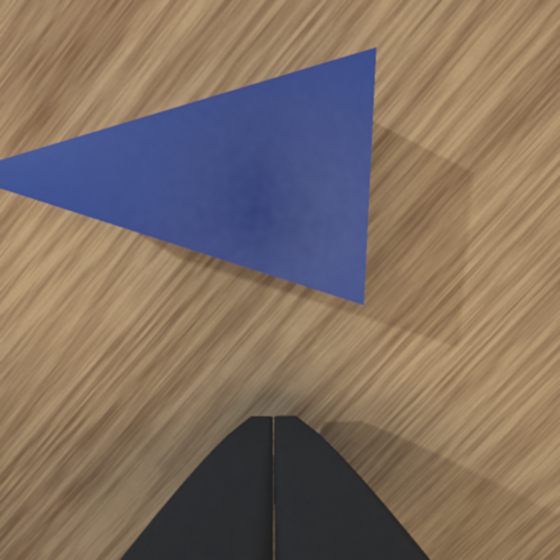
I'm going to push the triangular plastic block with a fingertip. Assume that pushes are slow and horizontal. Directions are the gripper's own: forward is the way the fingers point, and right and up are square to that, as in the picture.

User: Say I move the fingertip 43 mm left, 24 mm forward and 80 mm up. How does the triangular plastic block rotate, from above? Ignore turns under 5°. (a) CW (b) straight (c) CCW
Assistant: a
